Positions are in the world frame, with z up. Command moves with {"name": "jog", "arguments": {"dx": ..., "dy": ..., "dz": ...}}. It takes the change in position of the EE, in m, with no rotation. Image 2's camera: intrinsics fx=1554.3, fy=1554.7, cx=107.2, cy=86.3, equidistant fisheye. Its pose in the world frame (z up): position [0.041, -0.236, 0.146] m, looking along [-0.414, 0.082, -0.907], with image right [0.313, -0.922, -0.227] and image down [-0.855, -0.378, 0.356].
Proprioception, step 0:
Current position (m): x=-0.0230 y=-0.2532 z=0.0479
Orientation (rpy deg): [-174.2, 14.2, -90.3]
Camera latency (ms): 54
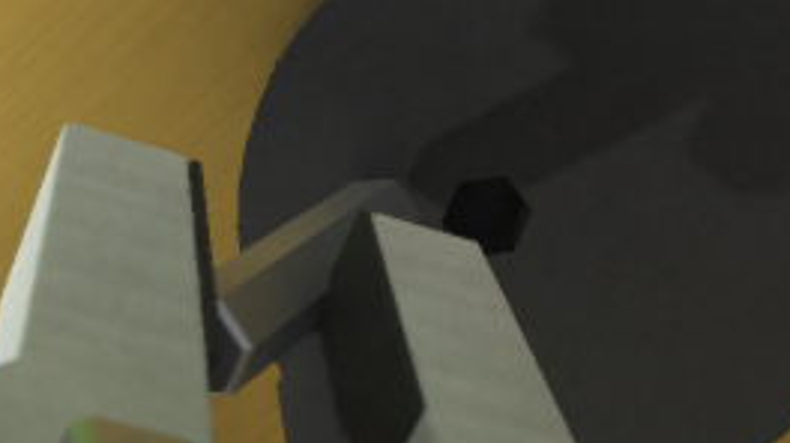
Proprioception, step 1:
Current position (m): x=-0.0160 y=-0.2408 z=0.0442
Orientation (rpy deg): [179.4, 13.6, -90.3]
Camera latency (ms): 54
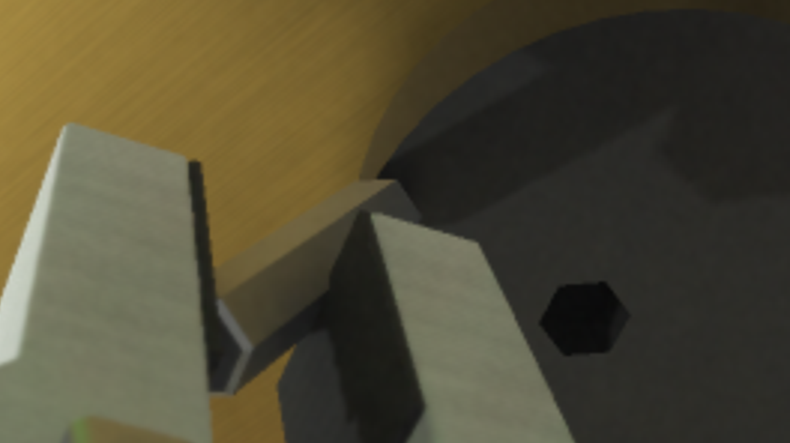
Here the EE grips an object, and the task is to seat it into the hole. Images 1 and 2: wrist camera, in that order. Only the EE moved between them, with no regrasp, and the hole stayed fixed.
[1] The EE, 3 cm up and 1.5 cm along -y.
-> {"name": "jog", "arguments": {"dx": 0.0000, "dy": -0.0150, "dz": 0.0300}}
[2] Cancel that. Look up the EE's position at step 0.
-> x=-0.0230 y=-0.2532 z=0.0479
